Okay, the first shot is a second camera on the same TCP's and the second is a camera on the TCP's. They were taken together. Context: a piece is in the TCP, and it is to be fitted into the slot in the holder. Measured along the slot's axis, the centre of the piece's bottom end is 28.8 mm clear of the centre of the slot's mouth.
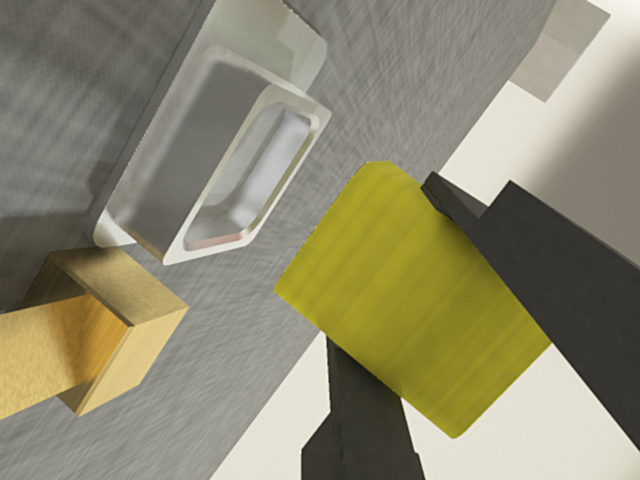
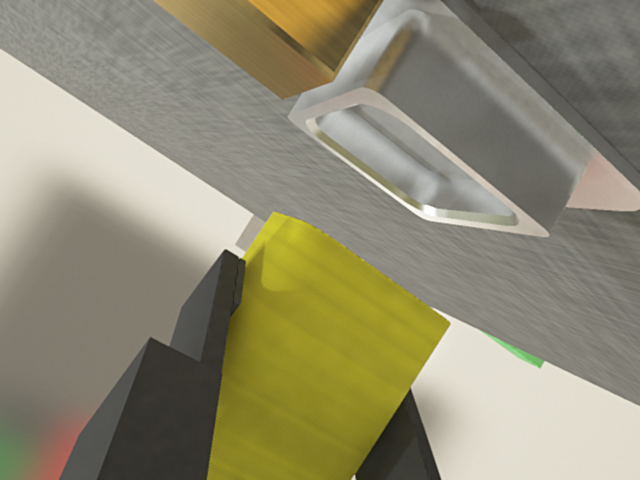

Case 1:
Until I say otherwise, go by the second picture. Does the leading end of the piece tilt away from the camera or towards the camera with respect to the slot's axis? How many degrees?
1 degree towards

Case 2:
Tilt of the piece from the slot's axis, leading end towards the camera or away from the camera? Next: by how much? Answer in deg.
1 degree towards

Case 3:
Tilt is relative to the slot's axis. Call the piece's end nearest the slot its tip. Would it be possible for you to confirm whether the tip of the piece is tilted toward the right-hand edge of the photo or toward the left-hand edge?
It is tilted toward the right-hand edge.

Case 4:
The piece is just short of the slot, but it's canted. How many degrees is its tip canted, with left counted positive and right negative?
-3°

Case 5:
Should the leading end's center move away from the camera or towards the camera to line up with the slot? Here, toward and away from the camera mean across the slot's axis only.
Towards

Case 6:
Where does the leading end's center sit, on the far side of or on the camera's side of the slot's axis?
Far side

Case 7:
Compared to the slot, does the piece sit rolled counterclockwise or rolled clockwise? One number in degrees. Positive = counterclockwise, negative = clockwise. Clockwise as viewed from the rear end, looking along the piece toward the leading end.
2

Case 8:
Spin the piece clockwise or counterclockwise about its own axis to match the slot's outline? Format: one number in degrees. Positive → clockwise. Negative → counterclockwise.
2
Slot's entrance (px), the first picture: [257, 180]
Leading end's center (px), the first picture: [335, 222]
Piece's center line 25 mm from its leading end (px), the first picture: [396, 270]
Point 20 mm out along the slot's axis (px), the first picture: [304, 215]
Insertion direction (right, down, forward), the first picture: [-0.78, -0.59, 0.19]
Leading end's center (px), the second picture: [355, 263]
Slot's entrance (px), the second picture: [403, 170]
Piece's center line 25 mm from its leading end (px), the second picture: [306, 337]
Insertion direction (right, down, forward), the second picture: [0.52, -0.85, 0.09]
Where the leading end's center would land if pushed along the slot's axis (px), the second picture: [406, 177]
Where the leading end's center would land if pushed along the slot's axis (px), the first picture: [267, 171]
